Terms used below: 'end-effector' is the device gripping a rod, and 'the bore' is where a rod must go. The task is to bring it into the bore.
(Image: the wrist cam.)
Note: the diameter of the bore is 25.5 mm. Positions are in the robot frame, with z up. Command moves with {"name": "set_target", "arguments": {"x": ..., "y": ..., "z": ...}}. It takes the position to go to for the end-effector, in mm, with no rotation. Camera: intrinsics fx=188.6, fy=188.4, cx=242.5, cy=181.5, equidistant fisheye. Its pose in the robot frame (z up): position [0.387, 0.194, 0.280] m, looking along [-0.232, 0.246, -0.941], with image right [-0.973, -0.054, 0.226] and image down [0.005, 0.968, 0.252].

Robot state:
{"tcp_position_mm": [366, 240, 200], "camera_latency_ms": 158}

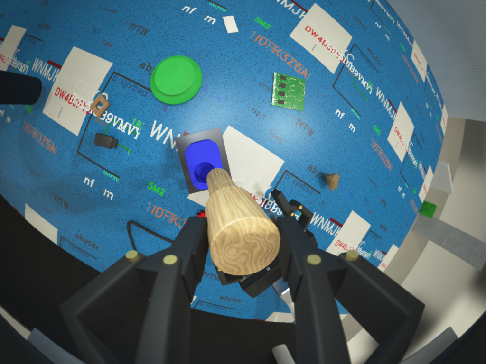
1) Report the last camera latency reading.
158 ms
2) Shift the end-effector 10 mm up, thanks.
{"name": "set_target", "arguments": {"x": 366, "y": 240, "z": 210}}
